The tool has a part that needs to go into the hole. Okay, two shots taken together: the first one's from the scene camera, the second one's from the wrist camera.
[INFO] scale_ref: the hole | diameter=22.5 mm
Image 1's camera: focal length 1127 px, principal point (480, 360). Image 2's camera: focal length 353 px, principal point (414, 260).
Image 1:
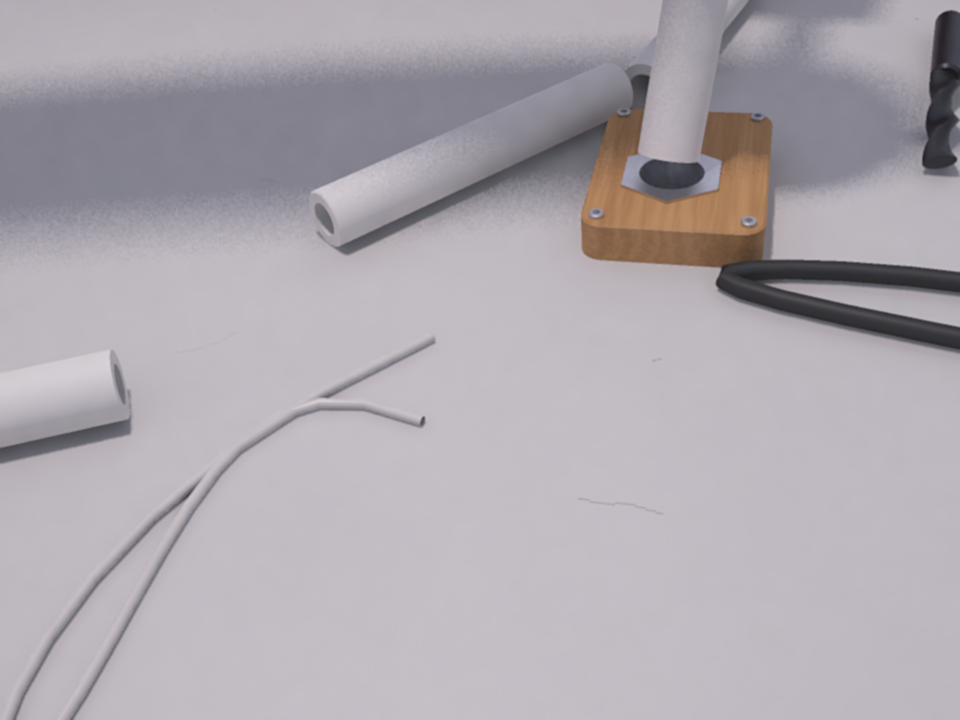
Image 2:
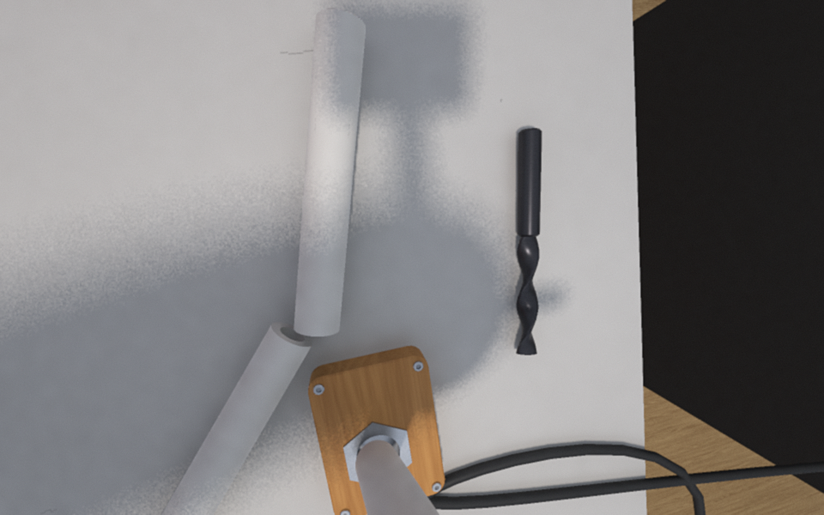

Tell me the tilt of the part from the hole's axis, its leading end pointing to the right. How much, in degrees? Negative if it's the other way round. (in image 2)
-6

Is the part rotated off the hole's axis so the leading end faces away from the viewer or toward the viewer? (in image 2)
away

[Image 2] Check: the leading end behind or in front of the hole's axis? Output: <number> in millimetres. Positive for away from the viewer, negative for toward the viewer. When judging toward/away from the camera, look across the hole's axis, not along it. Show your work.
Image 2: leading end at (376, 463), hole at (378, 455)
Image 1: leading end at (668, 156), hole at (671, 172)
Let g be the gap along the axis, d the offset away from image 2's camera, and s the offset to the right in image 2
s ≈ -1.4 mm
In image 2 it looks 3.1 mm out along the axis: 0.61 g + 0.79 d = 3.1
In image 1 it looks 5.6 mm out along the axis: 0.86 g - 0.5 d - 0.06 s = 5.6
Solving: g = 6.0 mm, d = -0.7 mm
Answer: -0.7

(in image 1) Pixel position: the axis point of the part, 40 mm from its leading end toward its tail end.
(689, 36)

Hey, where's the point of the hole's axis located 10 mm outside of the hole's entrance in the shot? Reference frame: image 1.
(672, 146)

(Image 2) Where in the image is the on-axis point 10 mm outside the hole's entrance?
(380, 469)

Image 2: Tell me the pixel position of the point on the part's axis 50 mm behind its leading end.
(396, 506)

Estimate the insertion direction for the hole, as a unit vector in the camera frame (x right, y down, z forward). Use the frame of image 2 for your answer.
[-0.20, -0.15, 0.97]

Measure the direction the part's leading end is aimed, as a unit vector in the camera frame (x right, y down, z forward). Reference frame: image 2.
[-0.25, 0.22, 0.94]

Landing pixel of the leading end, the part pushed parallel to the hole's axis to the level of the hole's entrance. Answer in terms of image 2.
(375, 454)

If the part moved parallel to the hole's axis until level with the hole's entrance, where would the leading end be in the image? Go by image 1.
(667, 171)
